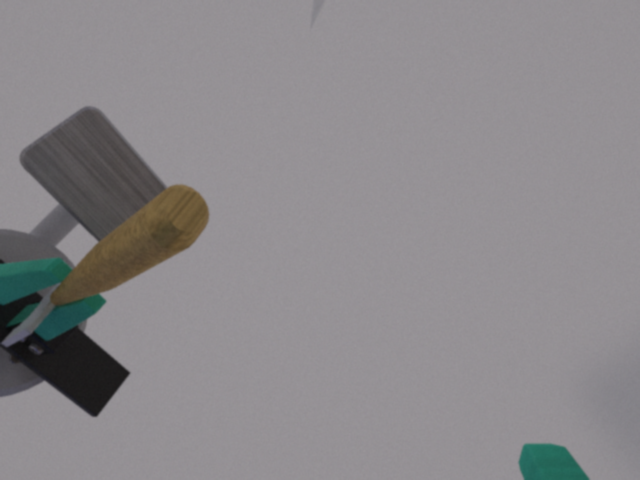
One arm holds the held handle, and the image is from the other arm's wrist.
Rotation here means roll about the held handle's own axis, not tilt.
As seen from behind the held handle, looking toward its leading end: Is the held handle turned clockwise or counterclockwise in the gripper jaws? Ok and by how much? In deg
Clockwise, 3.6°
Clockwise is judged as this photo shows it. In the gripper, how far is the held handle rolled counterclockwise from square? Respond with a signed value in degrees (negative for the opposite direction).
3.6
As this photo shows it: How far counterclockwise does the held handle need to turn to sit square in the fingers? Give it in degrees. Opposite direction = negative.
-3.6
